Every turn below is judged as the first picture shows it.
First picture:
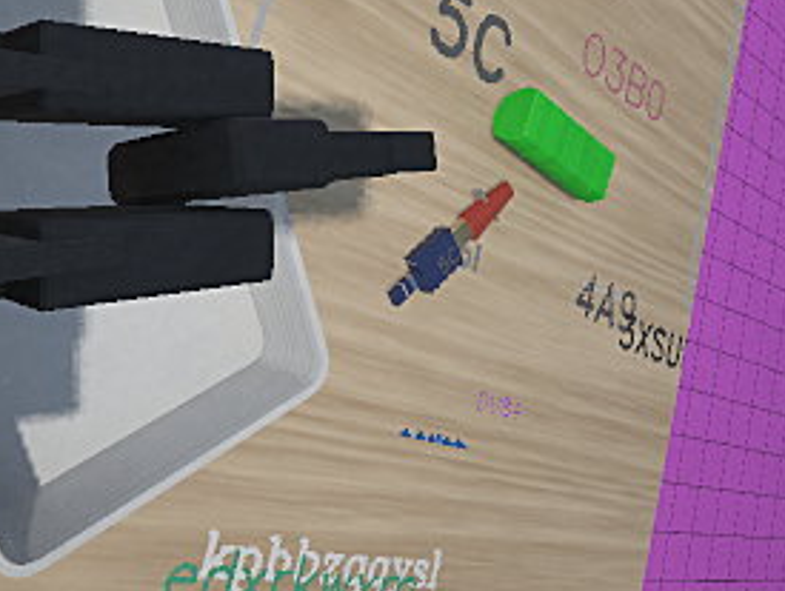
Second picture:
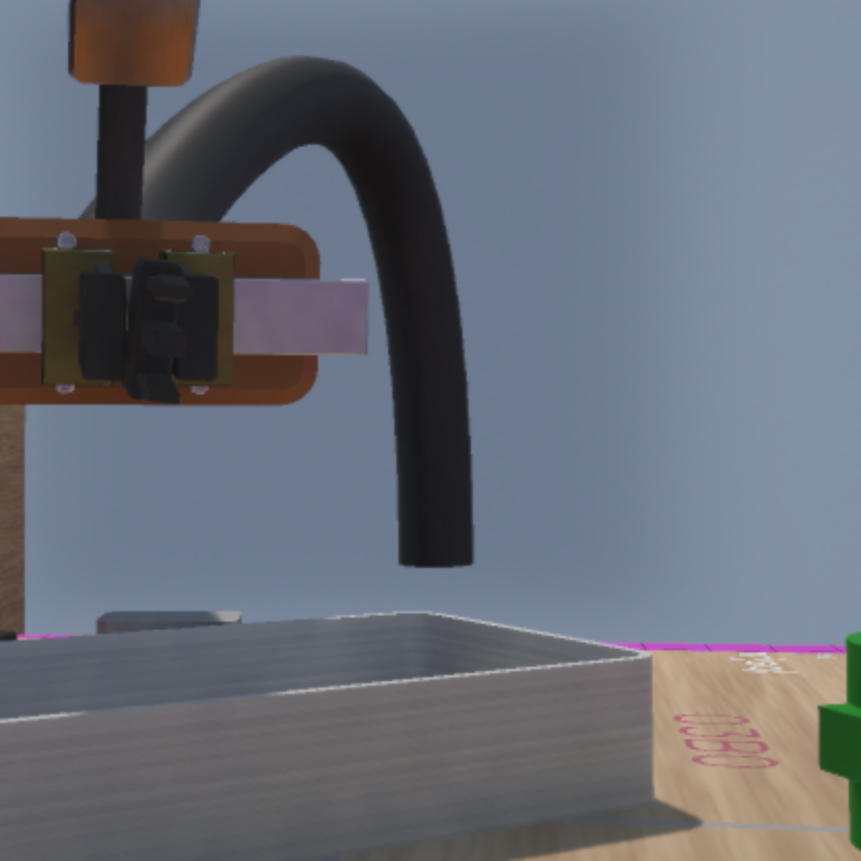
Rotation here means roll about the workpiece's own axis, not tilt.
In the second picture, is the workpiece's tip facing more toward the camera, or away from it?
toward
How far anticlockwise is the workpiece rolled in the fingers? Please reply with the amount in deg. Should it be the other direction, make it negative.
+6
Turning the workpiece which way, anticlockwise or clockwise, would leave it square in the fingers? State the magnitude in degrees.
6° clockwise
